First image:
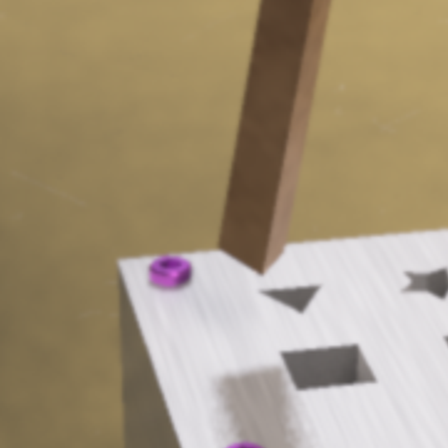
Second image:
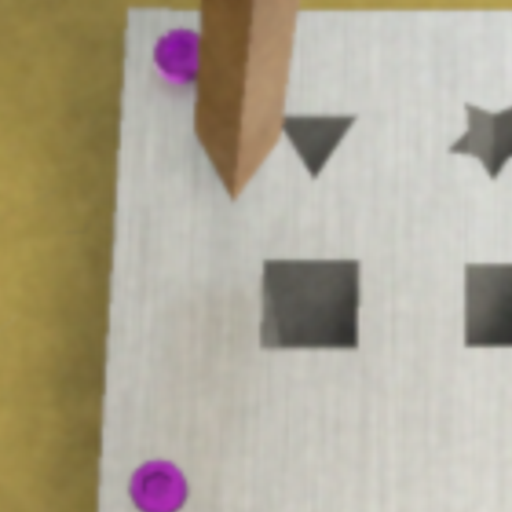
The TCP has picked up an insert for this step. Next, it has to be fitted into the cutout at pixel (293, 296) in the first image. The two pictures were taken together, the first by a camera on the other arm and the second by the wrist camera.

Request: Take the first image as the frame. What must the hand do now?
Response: Tilt the insert's tail end 10° left and 2° closer to the camera, pivoting on its tip. Shift the insert 5 mm right and 9 mm farther from the camera. Then slide it straight in.
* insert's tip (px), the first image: (254,261)
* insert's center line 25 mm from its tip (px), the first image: (292,52)
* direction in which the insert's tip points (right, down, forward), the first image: [-0.19, 0.90, 0.39]
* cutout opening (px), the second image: (315,136)
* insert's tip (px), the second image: (235,159)
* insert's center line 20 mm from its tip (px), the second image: (248,25)
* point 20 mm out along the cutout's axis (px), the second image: (297,6)
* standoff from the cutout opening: 9 mm
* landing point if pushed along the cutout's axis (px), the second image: (246,211)
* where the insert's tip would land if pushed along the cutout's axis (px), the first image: (254,332)
